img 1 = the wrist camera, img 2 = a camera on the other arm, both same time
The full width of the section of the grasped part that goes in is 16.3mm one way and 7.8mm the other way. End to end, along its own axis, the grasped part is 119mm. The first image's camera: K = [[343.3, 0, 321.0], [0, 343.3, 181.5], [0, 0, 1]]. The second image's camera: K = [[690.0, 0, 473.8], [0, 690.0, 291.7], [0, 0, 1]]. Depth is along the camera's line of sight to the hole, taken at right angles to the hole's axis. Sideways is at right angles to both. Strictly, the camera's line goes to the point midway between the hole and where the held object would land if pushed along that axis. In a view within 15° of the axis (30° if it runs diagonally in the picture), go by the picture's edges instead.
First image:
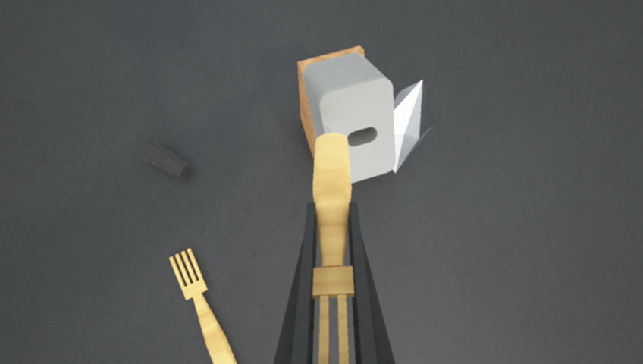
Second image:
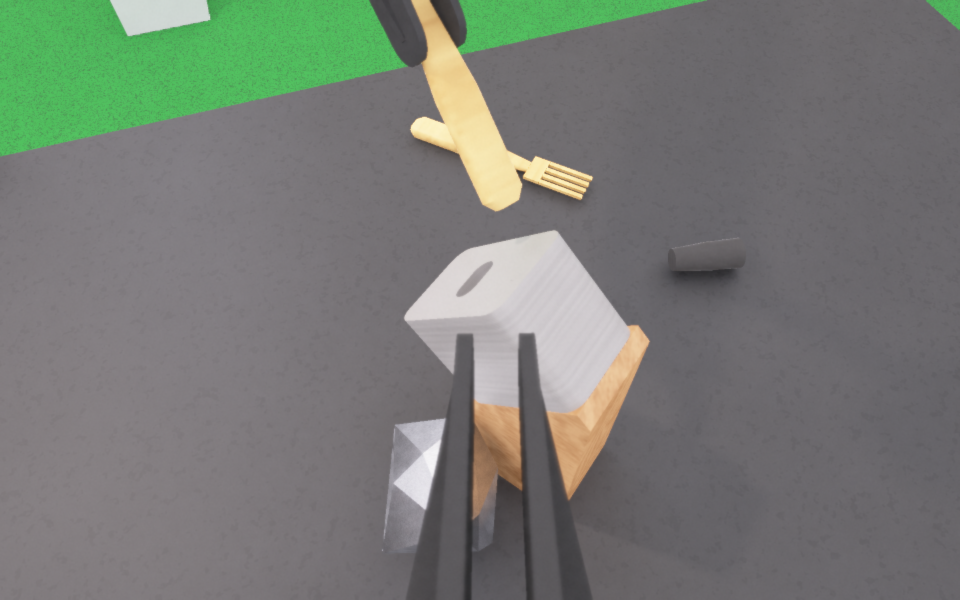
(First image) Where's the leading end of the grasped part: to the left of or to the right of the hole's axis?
left
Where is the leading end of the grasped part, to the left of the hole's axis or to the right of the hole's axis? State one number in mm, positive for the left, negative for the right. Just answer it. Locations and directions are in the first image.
14.1
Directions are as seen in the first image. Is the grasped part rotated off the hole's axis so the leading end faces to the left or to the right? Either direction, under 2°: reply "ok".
right
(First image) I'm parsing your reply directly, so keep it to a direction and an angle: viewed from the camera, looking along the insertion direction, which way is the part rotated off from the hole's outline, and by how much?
clockwise 4.1°
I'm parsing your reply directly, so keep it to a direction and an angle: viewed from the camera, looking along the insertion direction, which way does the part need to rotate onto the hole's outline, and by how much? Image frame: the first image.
counterclockwise 4.1°
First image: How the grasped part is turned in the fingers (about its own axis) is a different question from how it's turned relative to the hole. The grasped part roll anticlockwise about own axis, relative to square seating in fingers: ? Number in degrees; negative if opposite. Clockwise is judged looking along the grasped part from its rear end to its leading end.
3.9
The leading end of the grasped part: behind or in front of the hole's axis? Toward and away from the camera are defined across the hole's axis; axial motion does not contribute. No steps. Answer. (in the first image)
in front
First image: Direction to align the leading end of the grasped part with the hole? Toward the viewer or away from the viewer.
away
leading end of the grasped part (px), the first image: (331, 137)
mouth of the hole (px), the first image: (362, 137)
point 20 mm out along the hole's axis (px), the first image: (374, 155)
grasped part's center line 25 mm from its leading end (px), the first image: (331, 166)
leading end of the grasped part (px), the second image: (507, 205)
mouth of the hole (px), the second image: (474, 278)
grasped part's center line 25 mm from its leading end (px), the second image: (476, 137)
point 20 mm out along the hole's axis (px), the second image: (440, 236)
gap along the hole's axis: 14.3 mm
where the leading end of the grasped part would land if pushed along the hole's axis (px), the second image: (531, 236)
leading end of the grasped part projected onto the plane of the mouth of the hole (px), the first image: (324, 124)
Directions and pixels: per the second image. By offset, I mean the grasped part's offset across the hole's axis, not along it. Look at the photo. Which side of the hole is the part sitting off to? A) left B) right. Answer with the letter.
B
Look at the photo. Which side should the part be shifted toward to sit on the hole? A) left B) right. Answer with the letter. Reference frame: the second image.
A
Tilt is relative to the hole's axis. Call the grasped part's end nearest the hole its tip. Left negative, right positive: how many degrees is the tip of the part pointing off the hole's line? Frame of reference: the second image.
-12.9°
